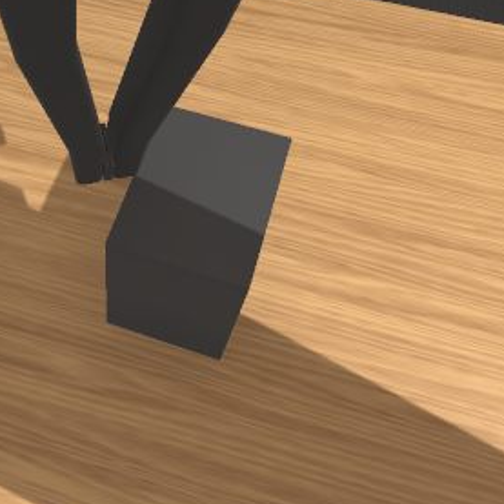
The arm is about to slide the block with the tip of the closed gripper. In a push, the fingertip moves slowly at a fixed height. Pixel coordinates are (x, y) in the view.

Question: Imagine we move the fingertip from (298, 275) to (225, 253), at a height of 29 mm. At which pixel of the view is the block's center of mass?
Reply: (192, 237)

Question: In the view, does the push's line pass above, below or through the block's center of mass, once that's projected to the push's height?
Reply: Through it

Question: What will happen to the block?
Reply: It slides along with almost no turn.
